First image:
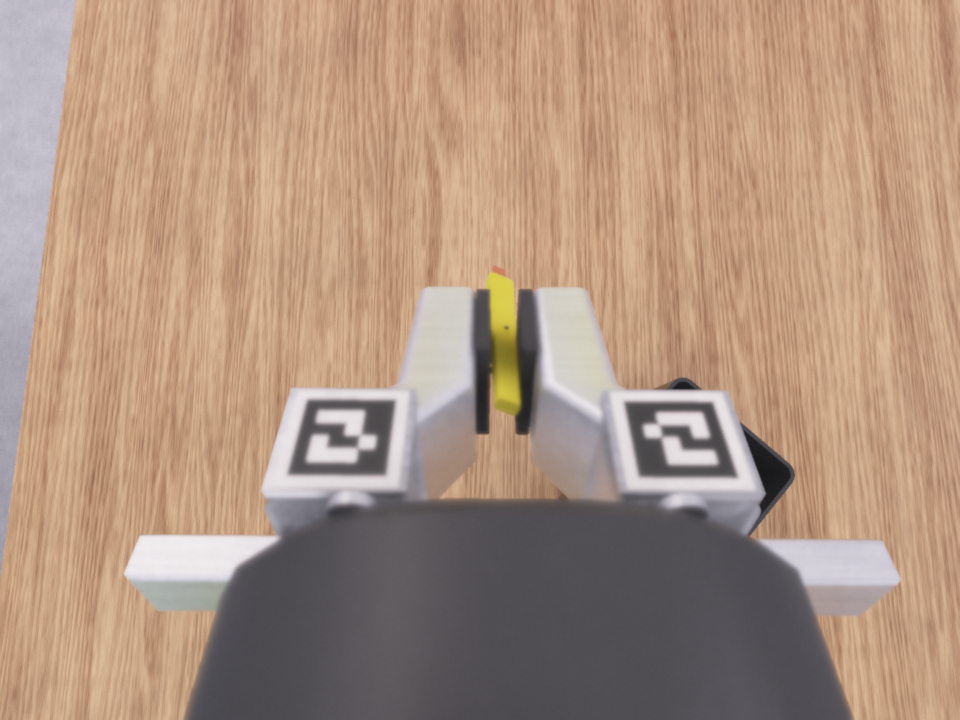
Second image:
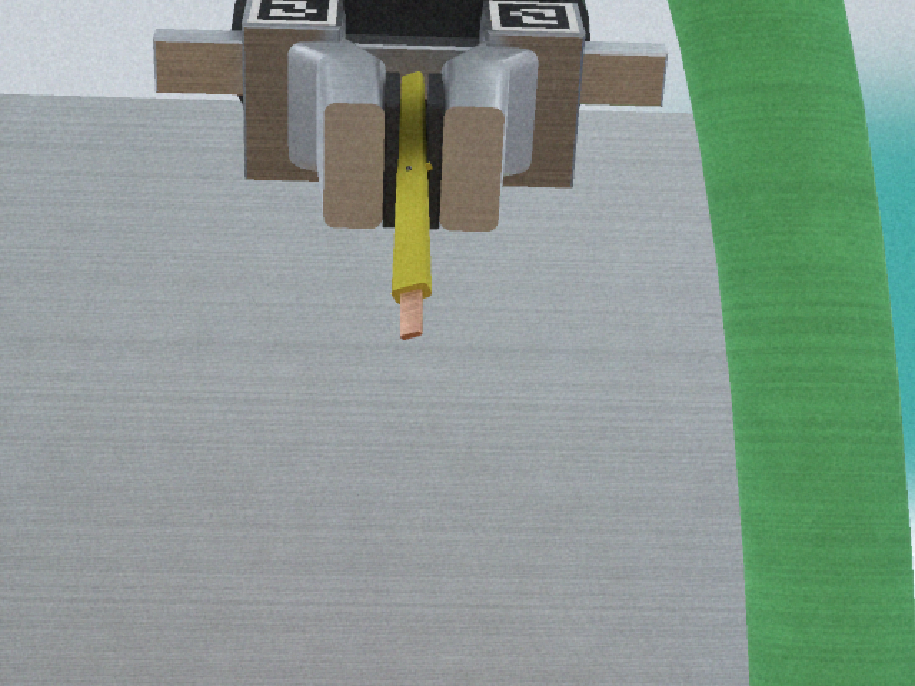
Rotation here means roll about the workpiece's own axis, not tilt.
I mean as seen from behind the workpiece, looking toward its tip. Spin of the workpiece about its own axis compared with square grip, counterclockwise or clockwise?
Clockwise
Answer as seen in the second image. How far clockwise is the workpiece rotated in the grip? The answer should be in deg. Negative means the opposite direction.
-23
